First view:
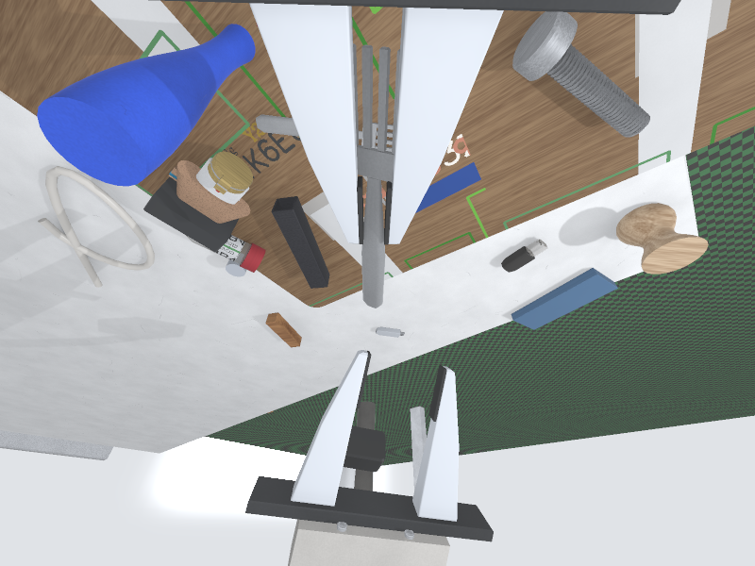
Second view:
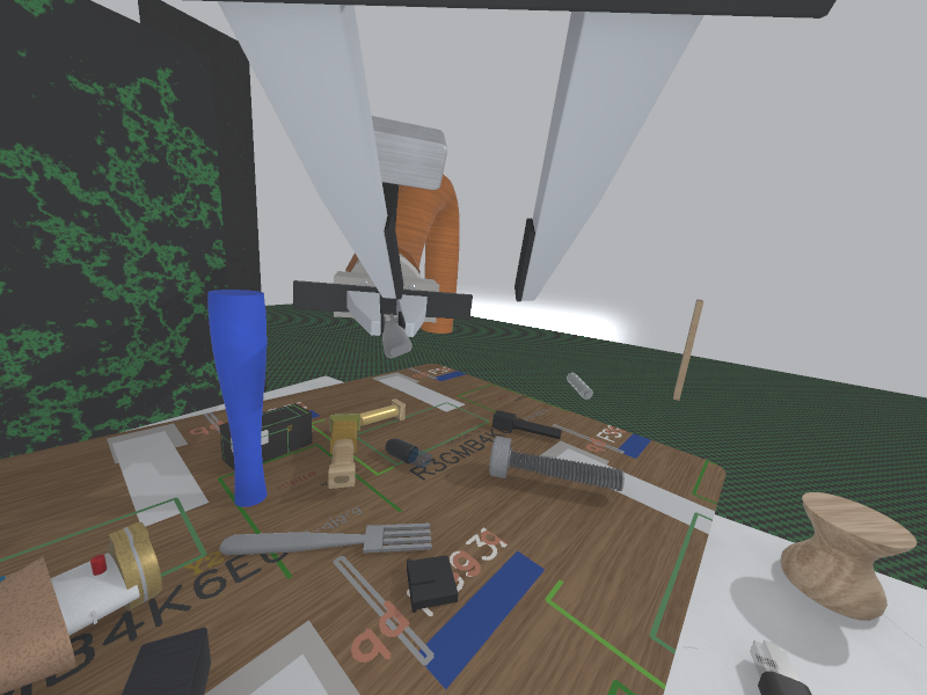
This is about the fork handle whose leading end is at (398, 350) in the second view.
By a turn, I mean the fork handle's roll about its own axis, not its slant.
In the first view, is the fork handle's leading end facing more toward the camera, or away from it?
Away
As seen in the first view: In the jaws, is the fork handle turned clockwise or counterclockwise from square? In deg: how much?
Clockwise, 25°
